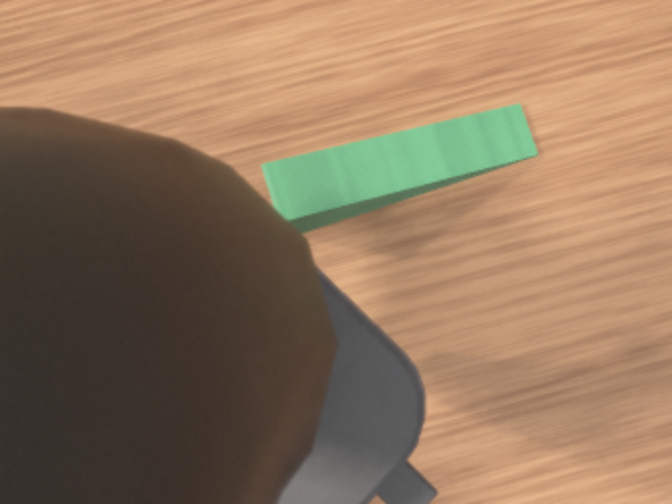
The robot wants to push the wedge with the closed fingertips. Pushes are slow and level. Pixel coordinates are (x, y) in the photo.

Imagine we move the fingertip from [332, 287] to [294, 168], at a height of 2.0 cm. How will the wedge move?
It slides, and turns clockwise by about 30° (seen from above).
